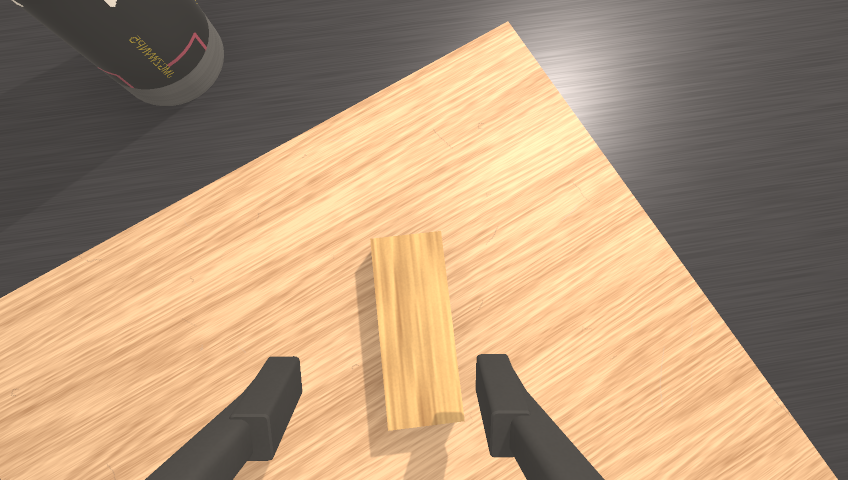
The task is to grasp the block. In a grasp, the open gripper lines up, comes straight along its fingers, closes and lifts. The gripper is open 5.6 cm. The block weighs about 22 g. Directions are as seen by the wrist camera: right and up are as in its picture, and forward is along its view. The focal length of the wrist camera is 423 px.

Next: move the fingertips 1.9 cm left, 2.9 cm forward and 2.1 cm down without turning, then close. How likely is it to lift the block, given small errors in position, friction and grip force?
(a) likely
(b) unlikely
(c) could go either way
b
